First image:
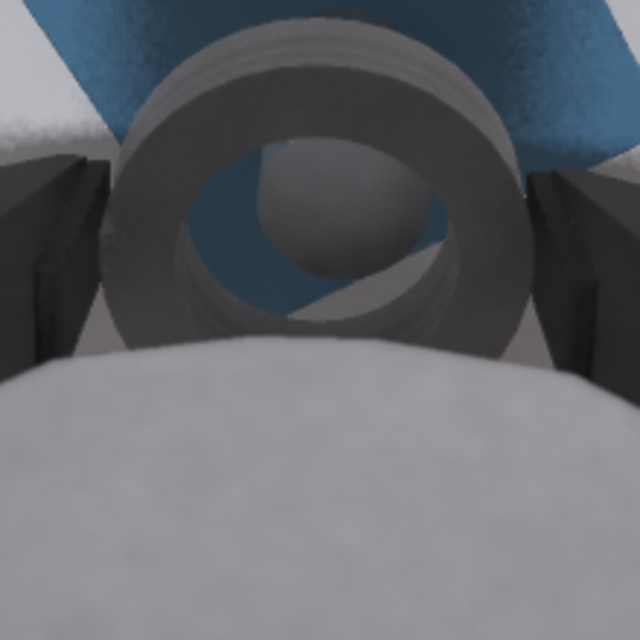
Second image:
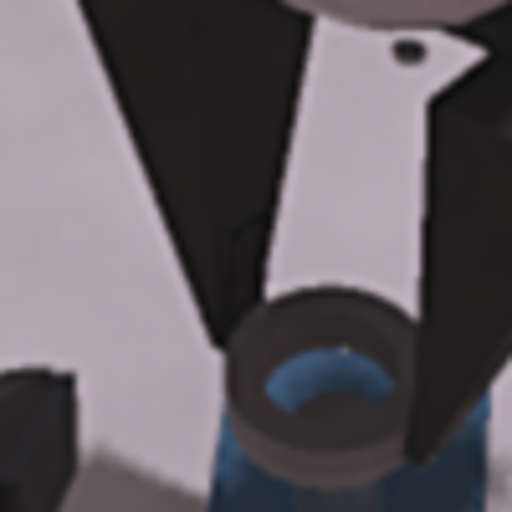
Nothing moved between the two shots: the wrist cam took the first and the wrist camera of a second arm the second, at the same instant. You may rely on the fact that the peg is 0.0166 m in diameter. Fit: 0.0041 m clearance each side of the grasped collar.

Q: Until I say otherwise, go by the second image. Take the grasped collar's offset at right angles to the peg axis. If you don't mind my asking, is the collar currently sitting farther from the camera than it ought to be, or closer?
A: farther
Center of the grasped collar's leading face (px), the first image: x=317, y=207
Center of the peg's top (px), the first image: x=343, y=204
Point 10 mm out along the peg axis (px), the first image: x=343, y=255
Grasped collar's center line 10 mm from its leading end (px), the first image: x=316, y=259
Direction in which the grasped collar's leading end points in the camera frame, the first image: [0.00, -0.43, 0.90]
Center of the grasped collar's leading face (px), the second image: x=329, y=402
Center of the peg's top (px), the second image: x=336, y=426
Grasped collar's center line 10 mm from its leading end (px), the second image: x=328, y=369
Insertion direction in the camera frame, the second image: [0.02, 0.62, 0.78]
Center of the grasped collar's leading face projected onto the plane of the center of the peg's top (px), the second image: x=329, y=414
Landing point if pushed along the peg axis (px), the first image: x=317, y=189
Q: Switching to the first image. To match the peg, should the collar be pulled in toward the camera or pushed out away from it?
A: Pushed out
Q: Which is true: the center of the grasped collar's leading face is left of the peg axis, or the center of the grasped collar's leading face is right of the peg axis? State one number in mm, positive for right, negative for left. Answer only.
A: -2.5
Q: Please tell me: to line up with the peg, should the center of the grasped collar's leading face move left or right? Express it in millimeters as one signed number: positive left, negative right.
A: -2.5
